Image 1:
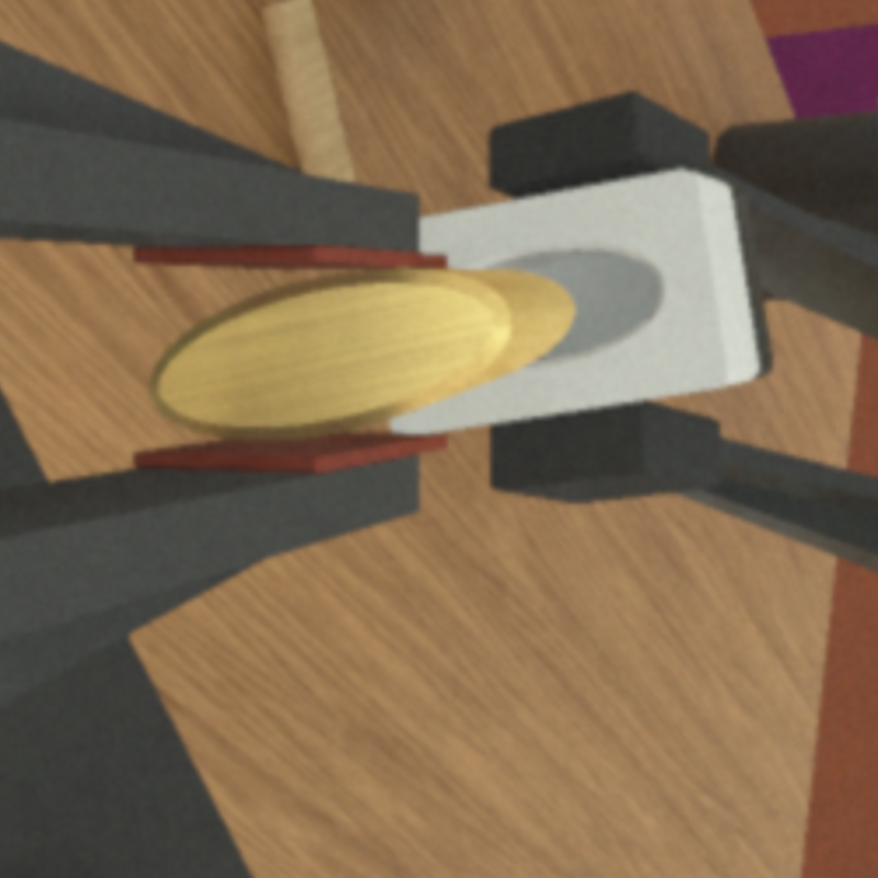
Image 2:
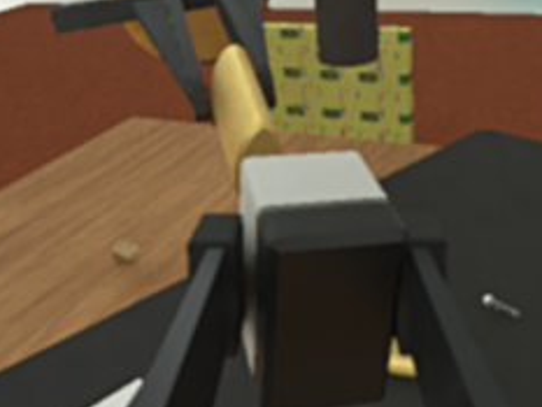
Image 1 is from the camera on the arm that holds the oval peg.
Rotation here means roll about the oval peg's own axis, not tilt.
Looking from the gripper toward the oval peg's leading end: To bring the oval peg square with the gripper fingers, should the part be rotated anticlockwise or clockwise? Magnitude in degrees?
clockwise, 12°
